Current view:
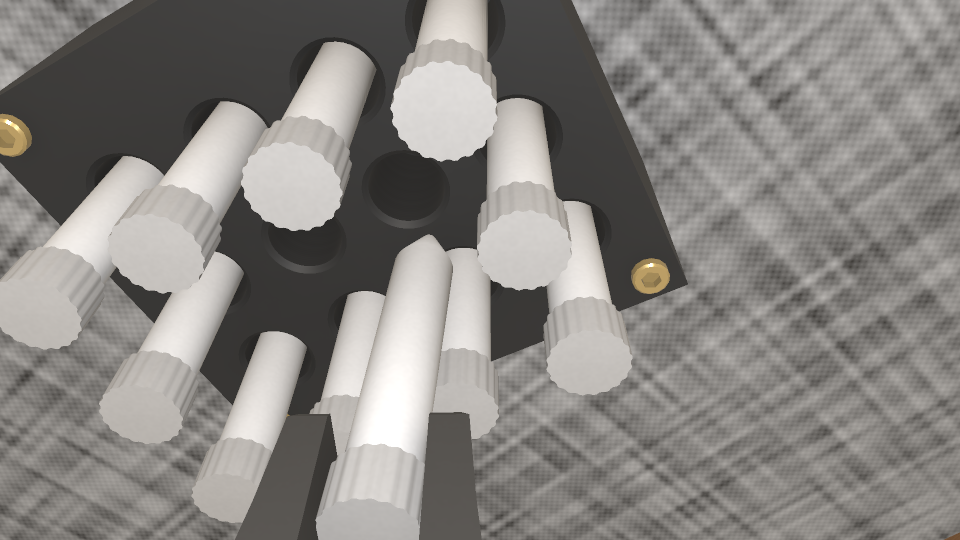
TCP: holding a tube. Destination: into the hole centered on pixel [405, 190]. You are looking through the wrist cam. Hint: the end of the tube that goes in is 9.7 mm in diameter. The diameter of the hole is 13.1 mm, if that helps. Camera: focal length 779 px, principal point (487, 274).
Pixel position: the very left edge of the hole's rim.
(367, 184)
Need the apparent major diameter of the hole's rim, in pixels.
77
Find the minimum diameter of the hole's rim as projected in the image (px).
67
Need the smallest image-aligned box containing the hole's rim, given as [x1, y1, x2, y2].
[367, 155, 444, 223]
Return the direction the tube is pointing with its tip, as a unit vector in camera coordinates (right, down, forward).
[0.04, -0.56, 0.83]
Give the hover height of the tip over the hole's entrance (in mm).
2.7
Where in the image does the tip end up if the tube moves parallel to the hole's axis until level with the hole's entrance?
(430, 232)
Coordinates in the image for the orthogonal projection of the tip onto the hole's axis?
(404, 198)
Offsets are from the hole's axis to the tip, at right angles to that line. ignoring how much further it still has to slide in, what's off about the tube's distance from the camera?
it's too far
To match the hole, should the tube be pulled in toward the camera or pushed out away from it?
Pulled in
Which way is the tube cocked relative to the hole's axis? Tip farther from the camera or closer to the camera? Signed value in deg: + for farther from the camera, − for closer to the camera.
0
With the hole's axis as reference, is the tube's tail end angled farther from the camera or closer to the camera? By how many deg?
0°
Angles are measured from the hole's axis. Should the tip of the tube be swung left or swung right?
It should be swung left.
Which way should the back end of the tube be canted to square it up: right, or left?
It should be canted right.
